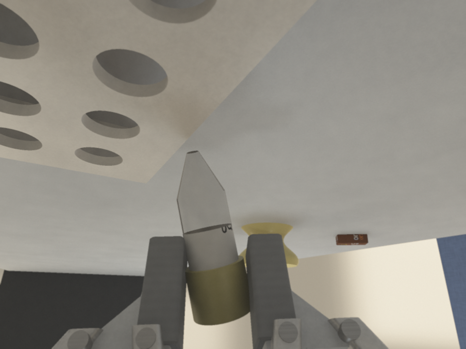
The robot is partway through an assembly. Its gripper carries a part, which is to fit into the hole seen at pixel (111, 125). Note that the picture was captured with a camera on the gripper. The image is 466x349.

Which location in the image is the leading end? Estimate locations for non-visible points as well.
[192, 152]

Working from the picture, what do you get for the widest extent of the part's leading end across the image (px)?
12 px

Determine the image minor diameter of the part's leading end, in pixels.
2 px

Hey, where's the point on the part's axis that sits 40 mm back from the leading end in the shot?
[217, 279]

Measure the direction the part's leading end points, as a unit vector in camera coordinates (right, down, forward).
[-0.20, -0.98, 0.08]

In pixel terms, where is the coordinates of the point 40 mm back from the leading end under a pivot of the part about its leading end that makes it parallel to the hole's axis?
[182, 286]

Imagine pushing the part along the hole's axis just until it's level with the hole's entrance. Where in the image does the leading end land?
[193, 143]

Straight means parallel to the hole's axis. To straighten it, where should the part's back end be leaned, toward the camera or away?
It should be leaned toward the camera.

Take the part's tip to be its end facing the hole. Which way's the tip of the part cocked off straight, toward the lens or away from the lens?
Toward

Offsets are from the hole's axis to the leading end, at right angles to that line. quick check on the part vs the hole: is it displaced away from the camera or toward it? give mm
away from the camera, 3.3 mm

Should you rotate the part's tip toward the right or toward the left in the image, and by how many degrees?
Toward the right, 17°

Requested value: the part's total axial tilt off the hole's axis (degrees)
21°
